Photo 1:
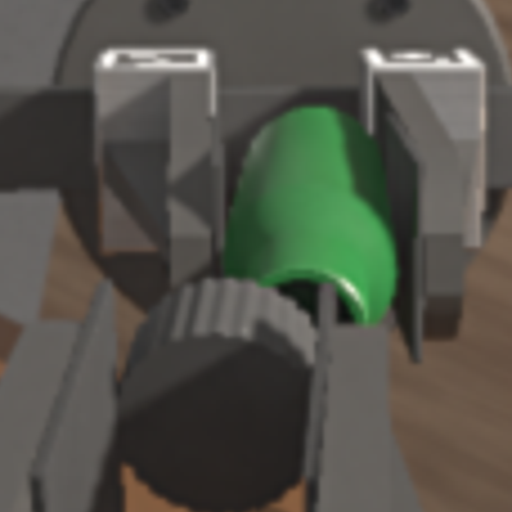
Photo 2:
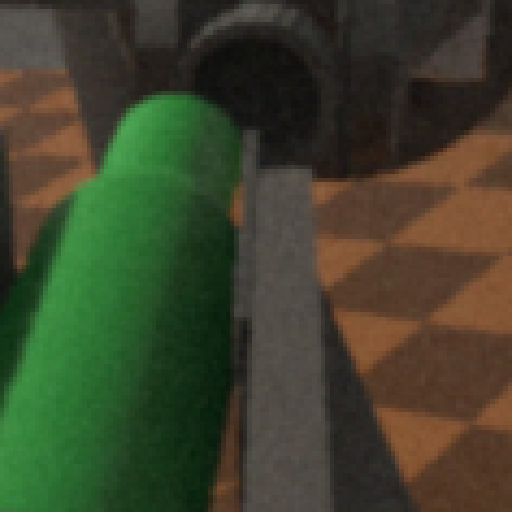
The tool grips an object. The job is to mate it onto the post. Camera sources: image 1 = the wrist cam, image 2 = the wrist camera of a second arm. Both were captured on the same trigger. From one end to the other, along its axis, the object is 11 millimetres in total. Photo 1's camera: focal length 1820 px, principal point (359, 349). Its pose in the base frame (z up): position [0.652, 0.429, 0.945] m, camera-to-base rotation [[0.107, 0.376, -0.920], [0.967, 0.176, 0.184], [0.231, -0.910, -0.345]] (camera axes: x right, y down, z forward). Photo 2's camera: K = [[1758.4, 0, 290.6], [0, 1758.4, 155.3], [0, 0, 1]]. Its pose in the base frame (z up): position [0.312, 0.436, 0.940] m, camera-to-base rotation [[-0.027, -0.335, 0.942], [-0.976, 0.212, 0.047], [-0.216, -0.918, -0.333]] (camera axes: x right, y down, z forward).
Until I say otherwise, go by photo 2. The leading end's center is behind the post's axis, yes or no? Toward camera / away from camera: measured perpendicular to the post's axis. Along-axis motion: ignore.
no
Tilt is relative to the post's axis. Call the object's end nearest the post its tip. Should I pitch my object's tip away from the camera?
Yes.
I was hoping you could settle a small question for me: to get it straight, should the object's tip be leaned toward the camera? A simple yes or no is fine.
No
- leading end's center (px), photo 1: (228, 368)
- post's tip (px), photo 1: (301, 332)
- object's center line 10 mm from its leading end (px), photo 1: (218, 420)
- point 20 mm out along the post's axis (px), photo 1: (296, 392)
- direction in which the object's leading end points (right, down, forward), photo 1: [0.02, -0.45, 0.89]
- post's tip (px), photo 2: (178, 153)
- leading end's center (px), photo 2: (253, 101)
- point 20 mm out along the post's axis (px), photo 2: (201, 78)
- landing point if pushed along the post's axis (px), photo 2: (241, 154)
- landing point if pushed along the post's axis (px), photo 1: (236, 329)
